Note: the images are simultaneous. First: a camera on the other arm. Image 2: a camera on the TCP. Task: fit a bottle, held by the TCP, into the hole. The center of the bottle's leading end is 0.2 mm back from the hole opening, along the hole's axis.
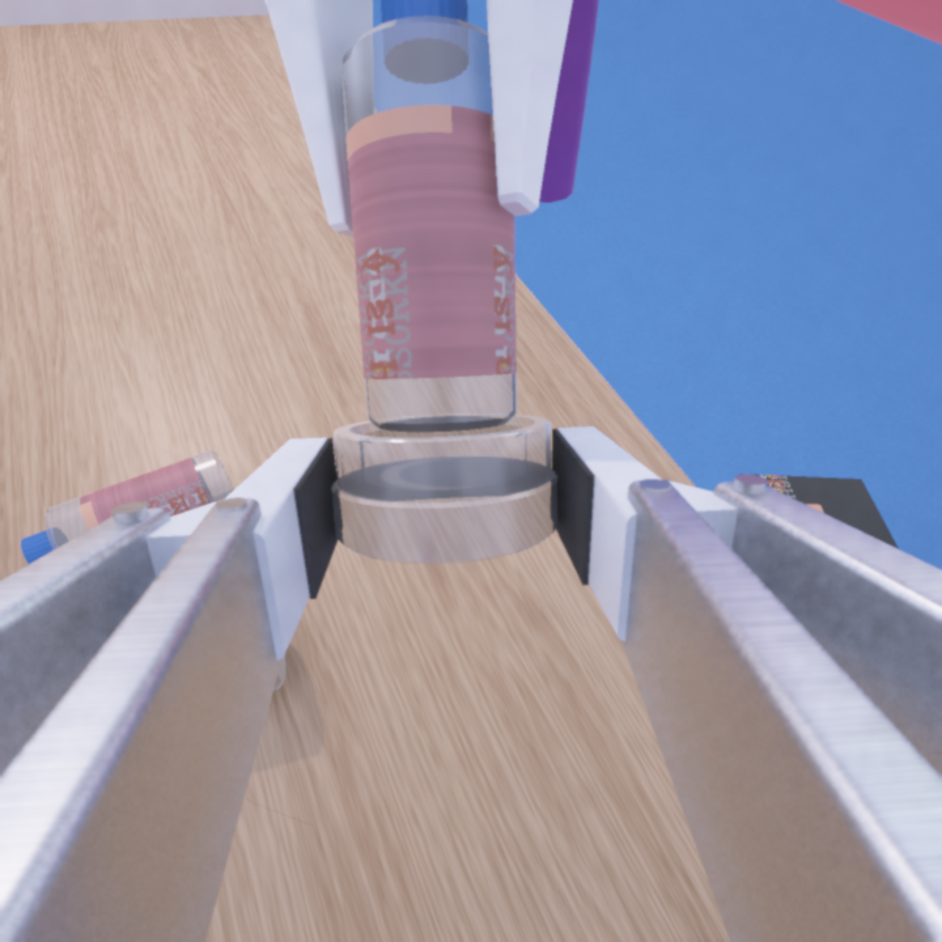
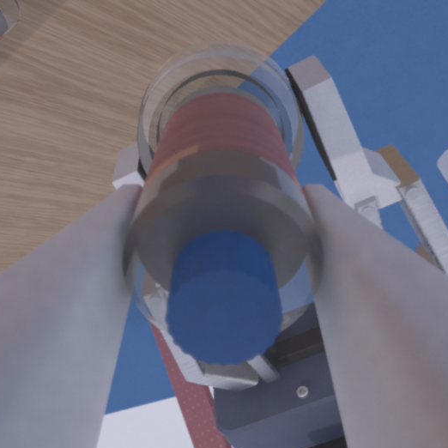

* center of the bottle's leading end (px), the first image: [442, 423]
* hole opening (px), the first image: [442, 424]
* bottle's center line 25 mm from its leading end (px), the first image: [437, 308]
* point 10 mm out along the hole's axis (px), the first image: [440, 379]
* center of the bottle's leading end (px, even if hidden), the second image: [220, 143]
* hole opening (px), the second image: [220, 143]
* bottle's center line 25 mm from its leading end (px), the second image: [221, 173]
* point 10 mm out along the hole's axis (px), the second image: [220, 153]
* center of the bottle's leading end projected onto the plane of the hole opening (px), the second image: [220, 142]
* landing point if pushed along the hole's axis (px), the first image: [442, 424]

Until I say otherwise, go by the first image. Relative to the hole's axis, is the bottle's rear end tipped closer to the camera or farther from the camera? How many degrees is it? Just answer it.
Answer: 0°

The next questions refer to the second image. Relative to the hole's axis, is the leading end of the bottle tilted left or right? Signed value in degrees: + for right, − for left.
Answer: 0

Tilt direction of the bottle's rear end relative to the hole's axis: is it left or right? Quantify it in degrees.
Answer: 0°

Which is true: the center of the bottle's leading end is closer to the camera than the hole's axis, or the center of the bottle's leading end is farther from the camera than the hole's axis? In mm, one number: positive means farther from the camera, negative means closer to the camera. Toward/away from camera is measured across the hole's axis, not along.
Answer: 0.0

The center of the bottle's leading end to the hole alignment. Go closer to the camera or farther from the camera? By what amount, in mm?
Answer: 0.0 mm
